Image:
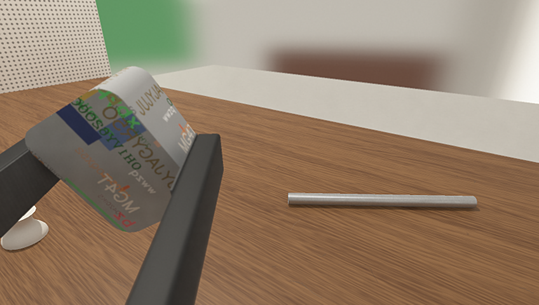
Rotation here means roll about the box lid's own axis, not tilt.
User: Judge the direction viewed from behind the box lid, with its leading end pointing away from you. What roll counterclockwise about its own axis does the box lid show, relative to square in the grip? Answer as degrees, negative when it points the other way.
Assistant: 28
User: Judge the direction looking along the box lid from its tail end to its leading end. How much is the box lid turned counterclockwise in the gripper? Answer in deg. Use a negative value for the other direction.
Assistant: 28
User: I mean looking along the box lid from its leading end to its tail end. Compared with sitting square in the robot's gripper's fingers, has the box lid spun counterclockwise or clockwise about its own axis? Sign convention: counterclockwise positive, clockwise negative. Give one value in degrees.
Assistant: -28
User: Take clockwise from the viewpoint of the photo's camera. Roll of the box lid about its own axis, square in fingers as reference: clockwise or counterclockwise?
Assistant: Counterclockwise
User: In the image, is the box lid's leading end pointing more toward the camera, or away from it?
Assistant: Away
